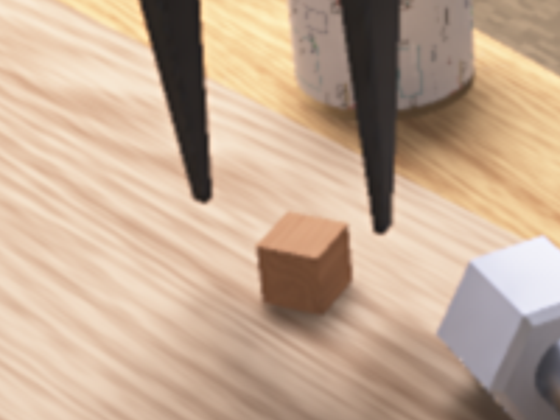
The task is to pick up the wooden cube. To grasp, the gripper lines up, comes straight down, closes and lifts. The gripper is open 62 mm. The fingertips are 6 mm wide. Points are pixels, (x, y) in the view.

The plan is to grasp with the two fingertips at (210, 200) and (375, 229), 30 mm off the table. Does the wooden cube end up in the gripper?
No.
